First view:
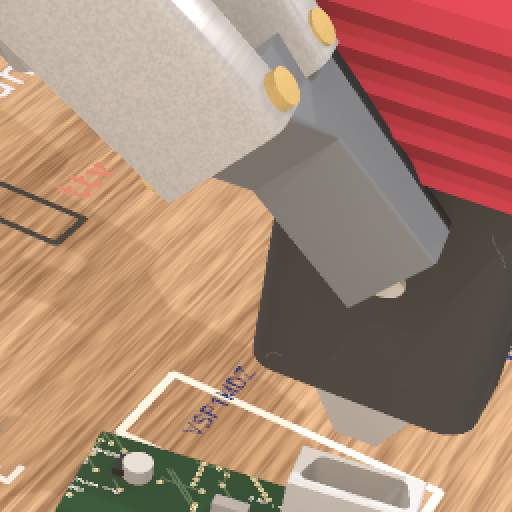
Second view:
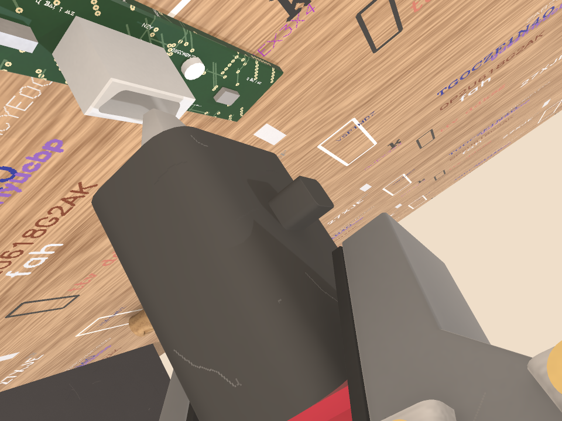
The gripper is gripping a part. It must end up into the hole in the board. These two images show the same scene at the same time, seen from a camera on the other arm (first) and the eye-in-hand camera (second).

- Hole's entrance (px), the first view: [358, 481]
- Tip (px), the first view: [357, 434]
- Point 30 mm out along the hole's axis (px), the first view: [395, 339]
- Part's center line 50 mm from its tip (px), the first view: [425, 167]
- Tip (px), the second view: [160, 115]
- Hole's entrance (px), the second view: [145, 107]
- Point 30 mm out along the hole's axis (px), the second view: [214, 227]
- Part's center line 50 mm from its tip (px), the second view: [296, 347]
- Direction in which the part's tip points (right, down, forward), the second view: [-0.52, -0.81, 0.27]
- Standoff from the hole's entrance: 6.2 mm
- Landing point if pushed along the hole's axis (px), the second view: [146, 92]
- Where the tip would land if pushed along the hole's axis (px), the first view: [350, 462]
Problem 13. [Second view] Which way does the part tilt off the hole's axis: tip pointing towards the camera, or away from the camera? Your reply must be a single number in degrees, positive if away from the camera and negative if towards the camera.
0
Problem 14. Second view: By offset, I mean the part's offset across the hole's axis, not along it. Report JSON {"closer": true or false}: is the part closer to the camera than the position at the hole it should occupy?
{"closer": true}
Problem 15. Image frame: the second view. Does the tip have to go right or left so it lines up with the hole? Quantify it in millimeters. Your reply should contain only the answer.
Left, 1.8 mm
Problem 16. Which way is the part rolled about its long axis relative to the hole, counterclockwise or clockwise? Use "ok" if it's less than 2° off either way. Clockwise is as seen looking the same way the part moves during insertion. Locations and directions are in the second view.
Clockwise
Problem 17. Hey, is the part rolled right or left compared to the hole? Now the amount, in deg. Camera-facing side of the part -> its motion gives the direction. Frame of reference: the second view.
Right, 7°
